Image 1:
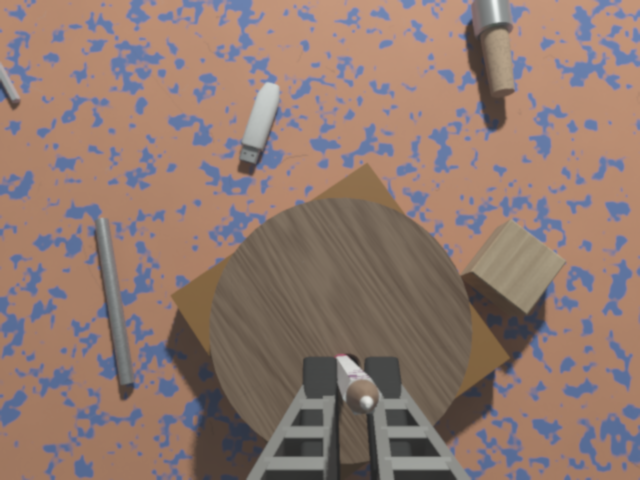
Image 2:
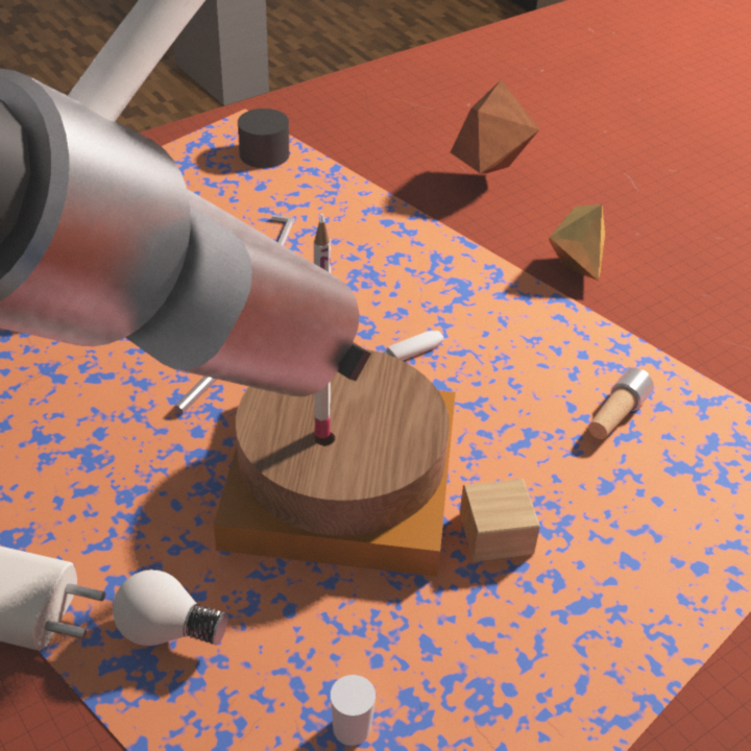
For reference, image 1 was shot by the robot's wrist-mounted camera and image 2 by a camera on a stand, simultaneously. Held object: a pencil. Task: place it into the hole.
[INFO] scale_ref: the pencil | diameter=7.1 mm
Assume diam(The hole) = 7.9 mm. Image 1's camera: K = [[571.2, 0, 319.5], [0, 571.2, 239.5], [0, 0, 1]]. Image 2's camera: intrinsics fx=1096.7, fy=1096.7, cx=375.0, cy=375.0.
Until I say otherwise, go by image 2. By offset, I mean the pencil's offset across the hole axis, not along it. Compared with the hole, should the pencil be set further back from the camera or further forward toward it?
Further forward
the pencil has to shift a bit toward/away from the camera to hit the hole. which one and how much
toward, 3 mm
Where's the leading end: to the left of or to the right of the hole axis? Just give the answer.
left
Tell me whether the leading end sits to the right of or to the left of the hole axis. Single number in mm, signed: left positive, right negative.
+1
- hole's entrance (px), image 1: [348, 366]
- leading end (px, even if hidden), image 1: [341, 363]
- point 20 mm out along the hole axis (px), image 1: [351, 370]
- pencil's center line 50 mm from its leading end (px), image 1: [347, 373]
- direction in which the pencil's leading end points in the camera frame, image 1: [0.00, 0.16, 0.99]
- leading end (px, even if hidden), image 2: [322, 433]
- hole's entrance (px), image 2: [324, 438]
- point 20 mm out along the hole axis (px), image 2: [324, 406]
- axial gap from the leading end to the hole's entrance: 0 mm
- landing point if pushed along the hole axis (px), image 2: [322, 434]
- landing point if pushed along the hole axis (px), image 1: [341, 363]
